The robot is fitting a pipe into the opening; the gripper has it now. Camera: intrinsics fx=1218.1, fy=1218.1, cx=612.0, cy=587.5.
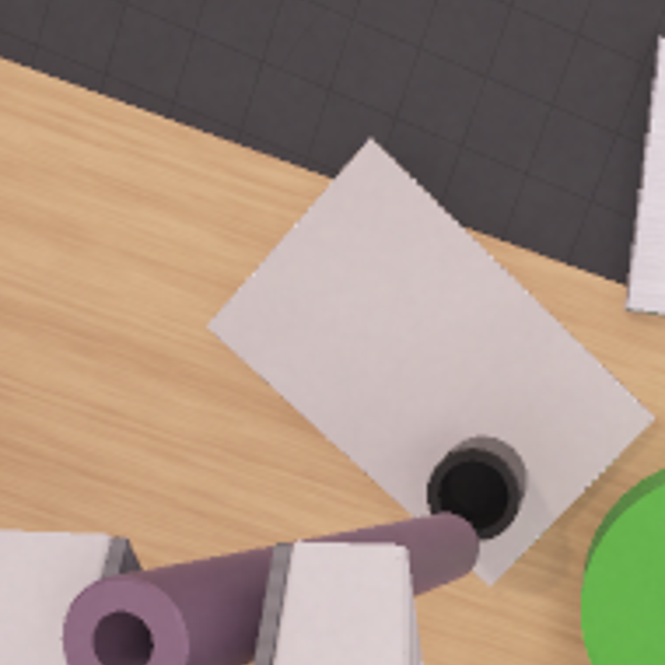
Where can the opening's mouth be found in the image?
[473, 495]
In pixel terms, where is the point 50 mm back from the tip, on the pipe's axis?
[324, 583]
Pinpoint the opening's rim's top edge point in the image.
[472, 460]
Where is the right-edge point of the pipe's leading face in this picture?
[479, 547]
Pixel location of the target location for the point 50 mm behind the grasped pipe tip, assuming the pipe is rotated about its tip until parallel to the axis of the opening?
[387, 641]
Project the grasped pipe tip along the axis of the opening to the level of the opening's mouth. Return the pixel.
[472, 503]
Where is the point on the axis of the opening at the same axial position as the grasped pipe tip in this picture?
[446, 538]
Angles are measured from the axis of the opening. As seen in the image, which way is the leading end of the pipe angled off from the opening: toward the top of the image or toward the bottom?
bottom
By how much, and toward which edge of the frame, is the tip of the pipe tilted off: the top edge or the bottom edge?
7° toward the bottom edge
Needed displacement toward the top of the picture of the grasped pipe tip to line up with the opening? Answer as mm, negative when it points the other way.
1.4
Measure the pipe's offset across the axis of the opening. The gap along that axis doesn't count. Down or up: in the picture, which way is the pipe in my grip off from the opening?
down
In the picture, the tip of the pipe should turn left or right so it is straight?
left
